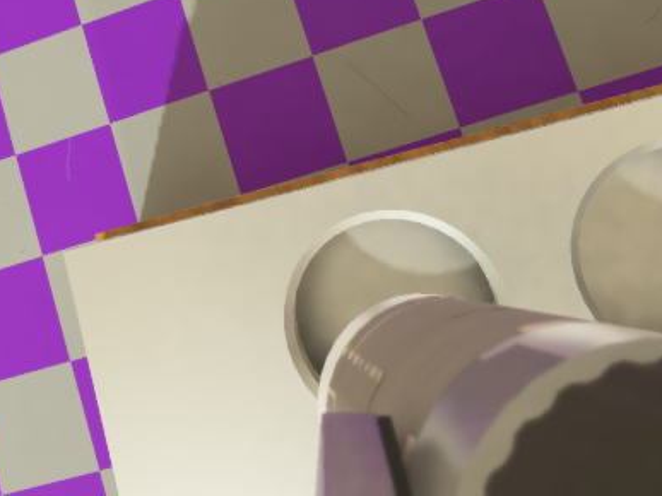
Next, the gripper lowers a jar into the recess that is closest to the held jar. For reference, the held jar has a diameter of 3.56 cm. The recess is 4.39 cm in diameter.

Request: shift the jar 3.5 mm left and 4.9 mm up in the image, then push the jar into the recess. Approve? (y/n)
No. Tilt the jar's rear end 11 degrees left and 7 degrees down in the image, pivoting on its leading end. Then make that move, and push it straight in.
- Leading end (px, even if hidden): (426, 405)
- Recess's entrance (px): (395, 322)
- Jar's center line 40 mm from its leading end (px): (519, 472)
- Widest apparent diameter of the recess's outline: 217 px
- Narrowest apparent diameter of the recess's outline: 202 px
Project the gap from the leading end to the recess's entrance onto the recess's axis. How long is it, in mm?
Hard to tell from nearly end-on: probably 29 to 48 mm. A look from the side would settle it.
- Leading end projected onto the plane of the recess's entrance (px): (412, 347)
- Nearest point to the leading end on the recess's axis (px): (402, 373)
